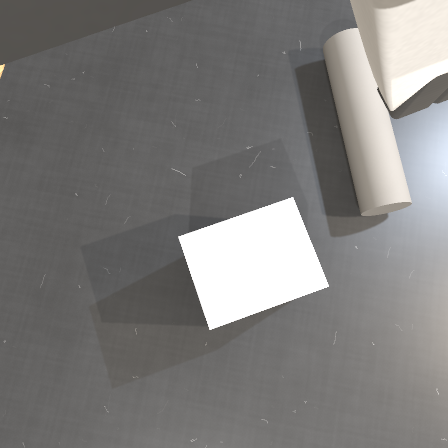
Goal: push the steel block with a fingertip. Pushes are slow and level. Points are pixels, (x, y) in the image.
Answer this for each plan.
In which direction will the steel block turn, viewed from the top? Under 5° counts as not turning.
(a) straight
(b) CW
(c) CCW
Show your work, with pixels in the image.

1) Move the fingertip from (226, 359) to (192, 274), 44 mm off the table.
Center of mass: (248, 268)
Looking along the push, its line passes 29 mm left of the center of mass.
Pushing on the left turns it clockwise.
Answer: b
